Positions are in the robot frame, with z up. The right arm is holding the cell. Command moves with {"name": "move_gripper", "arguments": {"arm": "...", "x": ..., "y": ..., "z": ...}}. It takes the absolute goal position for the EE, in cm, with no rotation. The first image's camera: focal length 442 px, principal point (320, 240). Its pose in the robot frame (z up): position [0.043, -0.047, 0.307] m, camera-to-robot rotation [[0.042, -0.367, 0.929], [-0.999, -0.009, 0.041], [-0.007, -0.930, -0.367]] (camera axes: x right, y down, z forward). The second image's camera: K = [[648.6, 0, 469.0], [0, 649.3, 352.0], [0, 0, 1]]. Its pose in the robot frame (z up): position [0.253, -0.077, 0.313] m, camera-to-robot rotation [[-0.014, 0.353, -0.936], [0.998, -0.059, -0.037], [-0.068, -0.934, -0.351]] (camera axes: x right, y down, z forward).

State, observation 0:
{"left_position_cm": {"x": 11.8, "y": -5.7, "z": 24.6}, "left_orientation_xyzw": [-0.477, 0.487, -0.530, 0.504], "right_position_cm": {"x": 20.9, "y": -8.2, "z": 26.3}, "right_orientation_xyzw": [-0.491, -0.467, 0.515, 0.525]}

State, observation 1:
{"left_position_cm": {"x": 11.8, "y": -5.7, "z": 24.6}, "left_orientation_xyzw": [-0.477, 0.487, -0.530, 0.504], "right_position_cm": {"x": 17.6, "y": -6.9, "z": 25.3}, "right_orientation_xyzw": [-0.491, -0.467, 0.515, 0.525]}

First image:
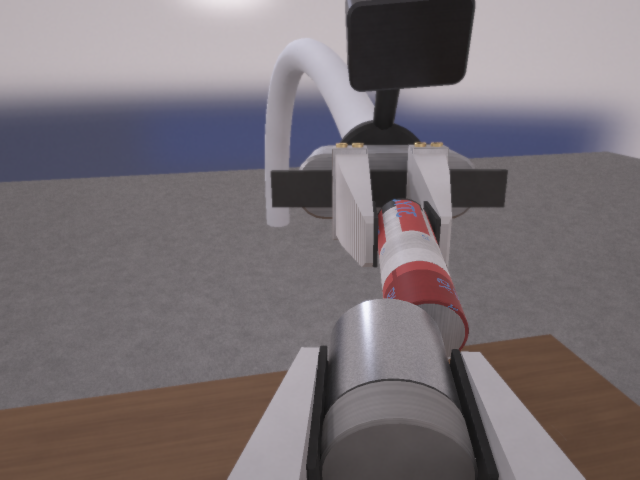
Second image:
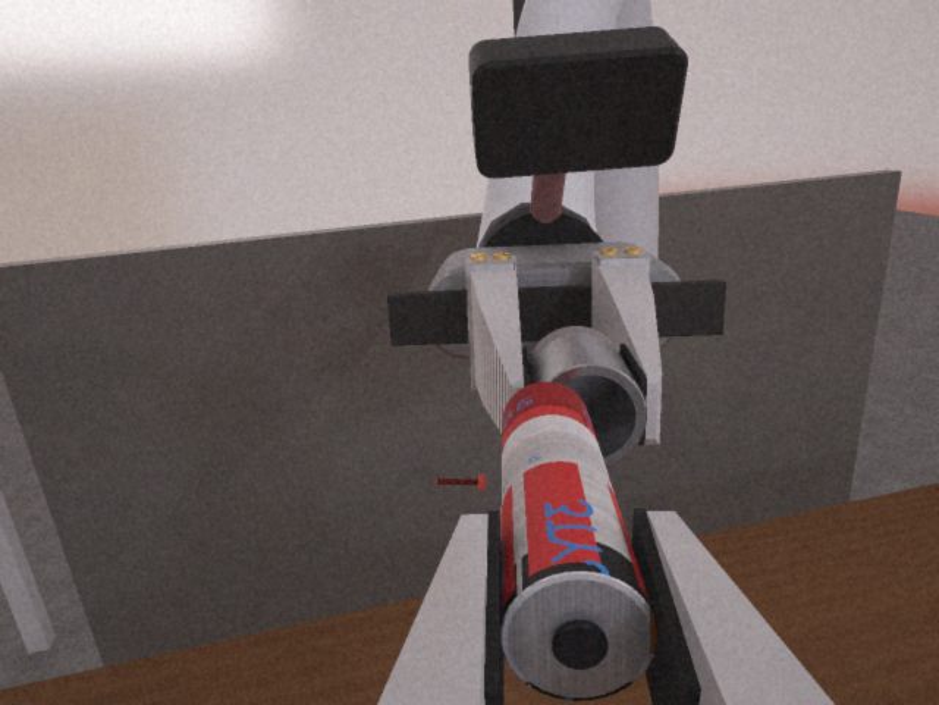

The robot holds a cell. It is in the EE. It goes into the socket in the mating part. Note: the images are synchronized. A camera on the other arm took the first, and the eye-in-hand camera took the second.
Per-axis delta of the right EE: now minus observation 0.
{"x": -3.3, "y": 1.3, "z": -1.0}
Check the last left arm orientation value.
[-0.477, 0.487, -0.530, 0.504]
